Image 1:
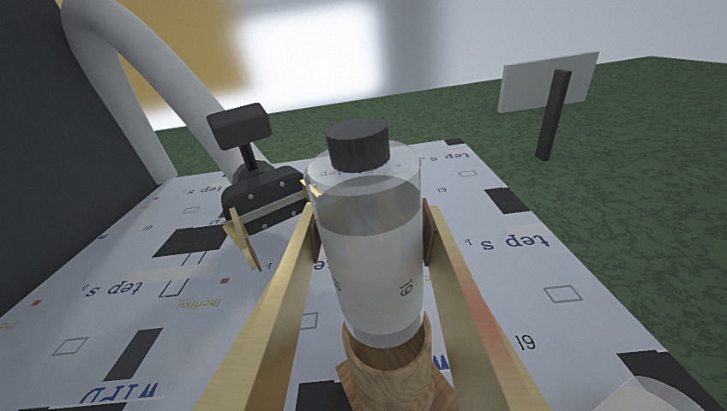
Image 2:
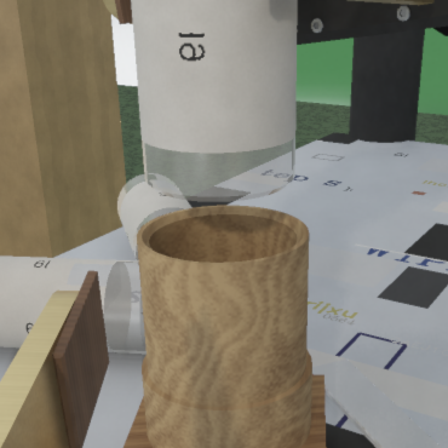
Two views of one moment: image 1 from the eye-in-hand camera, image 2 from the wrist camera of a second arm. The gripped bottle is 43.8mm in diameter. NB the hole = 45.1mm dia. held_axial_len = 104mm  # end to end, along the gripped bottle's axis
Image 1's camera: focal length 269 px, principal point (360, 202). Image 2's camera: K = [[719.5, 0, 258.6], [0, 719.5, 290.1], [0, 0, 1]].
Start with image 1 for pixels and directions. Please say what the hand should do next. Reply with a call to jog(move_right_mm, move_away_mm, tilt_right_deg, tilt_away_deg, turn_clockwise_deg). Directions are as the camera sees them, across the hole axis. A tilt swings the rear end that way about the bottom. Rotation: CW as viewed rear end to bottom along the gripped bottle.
jog(-0.1, -0.5, 0, 0, 0)
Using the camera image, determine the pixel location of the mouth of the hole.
(385, 327)
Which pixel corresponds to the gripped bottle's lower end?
(383, 310)
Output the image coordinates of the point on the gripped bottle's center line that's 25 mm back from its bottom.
(378, 280)
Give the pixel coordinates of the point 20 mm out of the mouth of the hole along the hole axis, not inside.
(382, 306)
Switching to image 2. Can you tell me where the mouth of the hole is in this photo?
(223, 231)
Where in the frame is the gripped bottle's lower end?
(220, 181)
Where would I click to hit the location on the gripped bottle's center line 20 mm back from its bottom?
(218, 112)
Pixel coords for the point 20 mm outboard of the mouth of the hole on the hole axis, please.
(221, 167)
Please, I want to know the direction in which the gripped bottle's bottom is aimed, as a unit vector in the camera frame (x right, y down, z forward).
[0.01, 0.91, 0.42]
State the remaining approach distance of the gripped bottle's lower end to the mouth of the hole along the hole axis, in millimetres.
15.9 mm
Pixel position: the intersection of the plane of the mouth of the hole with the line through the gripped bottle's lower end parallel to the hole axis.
(222, 232)
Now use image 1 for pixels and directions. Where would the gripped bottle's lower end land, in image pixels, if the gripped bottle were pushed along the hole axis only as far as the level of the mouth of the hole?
(385, 327)
